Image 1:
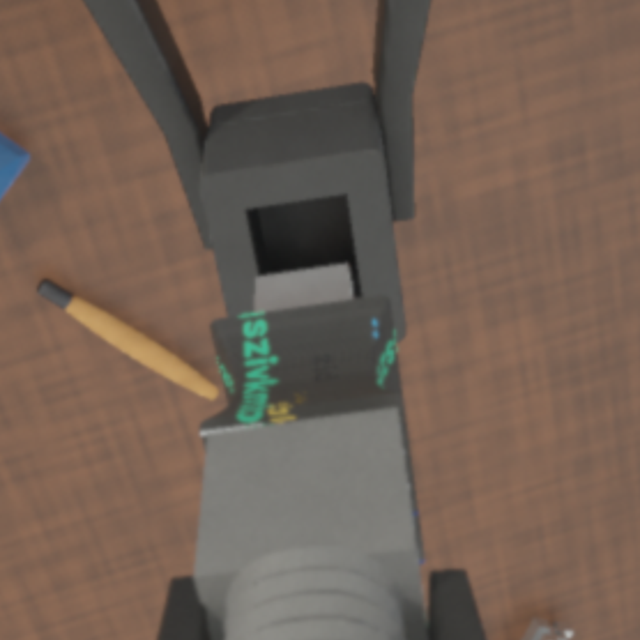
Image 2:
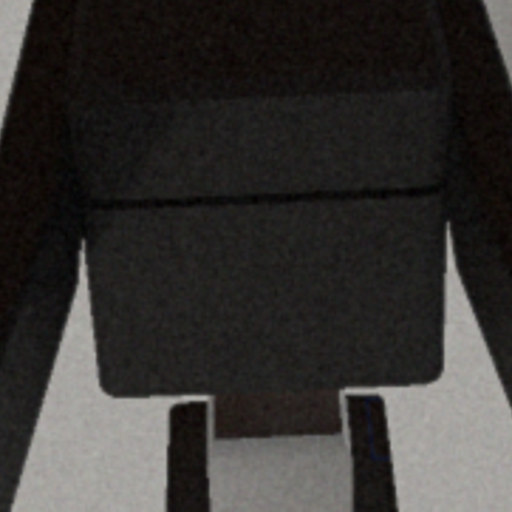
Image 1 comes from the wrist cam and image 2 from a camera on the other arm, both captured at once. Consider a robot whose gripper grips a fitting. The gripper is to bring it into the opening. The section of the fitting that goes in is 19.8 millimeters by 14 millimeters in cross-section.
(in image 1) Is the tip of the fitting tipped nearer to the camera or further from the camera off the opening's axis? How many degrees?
0°

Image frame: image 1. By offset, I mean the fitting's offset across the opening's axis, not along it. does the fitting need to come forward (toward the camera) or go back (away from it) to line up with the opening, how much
forward, 1 mm

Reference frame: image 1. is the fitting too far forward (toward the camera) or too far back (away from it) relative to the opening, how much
too far back, 1 mm
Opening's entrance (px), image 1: [306, 263]
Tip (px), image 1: [311, 320]
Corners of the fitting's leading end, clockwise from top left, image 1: [262, 276], [343, 264], [359, 363], [281, 374]
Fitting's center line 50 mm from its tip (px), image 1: [317, 523]
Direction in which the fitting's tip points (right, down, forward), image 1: [-0.01, -0.58, 0.82]
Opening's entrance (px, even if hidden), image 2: [265, 245]
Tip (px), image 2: [275, 364]
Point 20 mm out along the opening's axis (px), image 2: [272, 395]
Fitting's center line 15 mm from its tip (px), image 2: [279, 467]
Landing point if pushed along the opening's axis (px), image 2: [269, 236]
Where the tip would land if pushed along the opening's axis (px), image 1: [310, 269]

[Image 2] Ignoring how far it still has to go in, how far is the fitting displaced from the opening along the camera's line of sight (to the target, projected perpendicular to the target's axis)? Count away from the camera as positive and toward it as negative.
+1 mm

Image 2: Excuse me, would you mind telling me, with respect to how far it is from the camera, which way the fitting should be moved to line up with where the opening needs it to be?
Nearer the camera
